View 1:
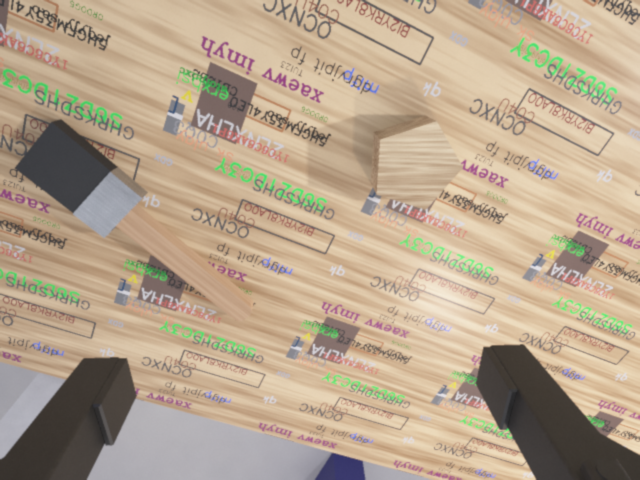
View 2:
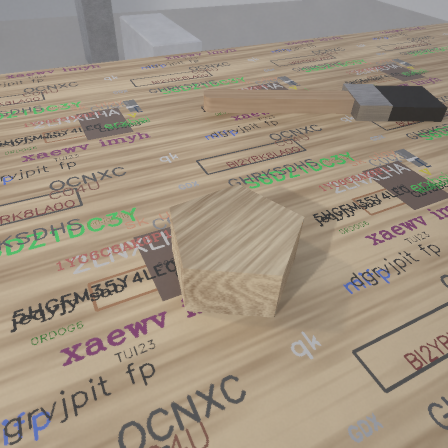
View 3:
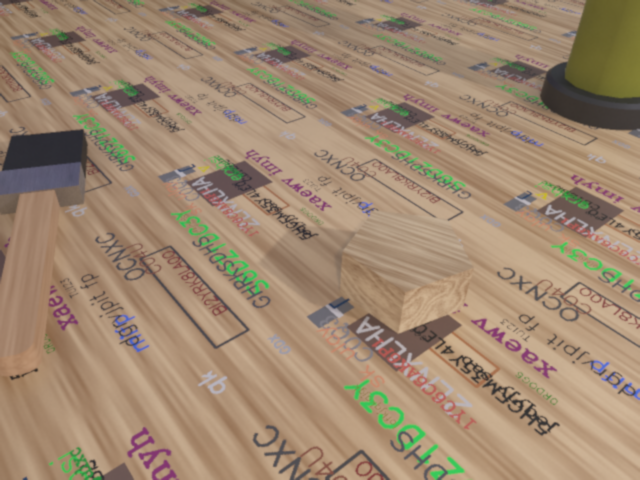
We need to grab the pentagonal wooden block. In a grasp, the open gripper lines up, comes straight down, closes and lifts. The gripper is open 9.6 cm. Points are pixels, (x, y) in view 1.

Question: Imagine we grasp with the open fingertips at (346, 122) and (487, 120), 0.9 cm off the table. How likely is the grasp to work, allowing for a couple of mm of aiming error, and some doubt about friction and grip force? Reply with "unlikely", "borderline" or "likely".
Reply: unlikely
